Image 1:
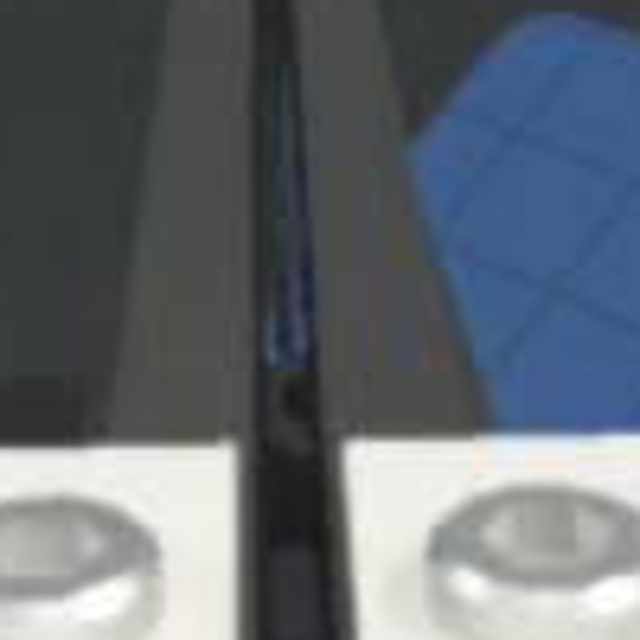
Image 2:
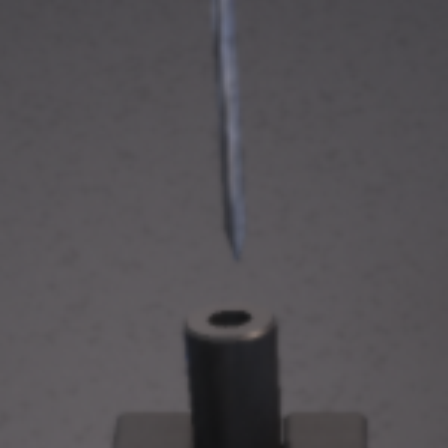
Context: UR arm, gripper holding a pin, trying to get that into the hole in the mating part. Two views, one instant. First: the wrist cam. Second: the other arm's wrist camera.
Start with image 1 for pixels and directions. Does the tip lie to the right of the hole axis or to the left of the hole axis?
Left
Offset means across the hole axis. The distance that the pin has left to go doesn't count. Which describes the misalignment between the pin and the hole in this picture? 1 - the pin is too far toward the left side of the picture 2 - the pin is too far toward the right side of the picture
1
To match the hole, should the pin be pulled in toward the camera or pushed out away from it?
Pushed out
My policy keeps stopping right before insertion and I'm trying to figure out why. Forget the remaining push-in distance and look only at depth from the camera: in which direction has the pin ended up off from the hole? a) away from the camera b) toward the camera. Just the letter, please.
b
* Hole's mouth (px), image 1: (307, 399)
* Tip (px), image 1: (286, 363)
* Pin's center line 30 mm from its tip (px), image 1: (275, 91)
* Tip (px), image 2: (237, 261)
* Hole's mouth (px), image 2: (229, 318)
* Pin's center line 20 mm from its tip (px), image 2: (225, 48)
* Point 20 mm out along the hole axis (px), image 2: (216, 114)
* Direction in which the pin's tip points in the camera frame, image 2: [0.03, 0.87, 0.50]
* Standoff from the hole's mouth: 6.3 mm
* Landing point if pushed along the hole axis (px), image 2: (241, 323)
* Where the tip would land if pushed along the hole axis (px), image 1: (288, 411)
